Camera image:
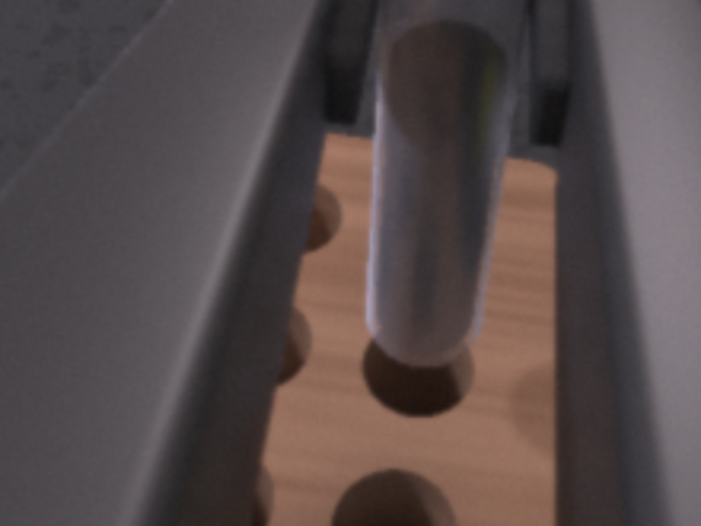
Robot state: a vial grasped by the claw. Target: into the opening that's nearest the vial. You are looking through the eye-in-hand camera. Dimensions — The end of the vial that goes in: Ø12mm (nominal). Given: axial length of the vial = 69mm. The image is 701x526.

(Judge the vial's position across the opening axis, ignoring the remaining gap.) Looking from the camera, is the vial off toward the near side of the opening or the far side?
Near side
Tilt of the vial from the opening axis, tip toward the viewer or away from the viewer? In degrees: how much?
Away, 5°
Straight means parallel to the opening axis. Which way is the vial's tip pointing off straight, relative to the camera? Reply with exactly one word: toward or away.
away
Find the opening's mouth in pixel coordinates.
[418, 365]
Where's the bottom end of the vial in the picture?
[423, 317]
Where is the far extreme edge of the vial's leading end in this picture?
[428, 272]
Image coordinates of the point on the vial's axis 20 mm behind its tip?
[435, 196]
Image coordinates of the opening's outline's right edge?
[474, 372]
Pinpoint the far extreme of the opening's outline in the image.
[423, 318]
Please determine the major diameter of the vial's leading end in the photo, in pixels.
104 px
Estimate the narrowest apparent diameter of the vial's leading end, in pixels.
94 px
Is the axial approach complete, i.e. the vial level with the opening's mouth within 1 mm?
No
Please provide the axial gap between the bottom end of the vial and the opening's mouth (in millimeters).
12 mm
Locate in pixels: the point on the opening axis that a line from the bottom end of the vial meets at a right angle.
[425, 291]
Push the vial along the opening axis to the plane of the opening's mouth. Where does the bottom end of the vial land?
[416, 392]
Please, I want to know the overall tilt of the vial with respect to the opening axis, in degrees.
5°
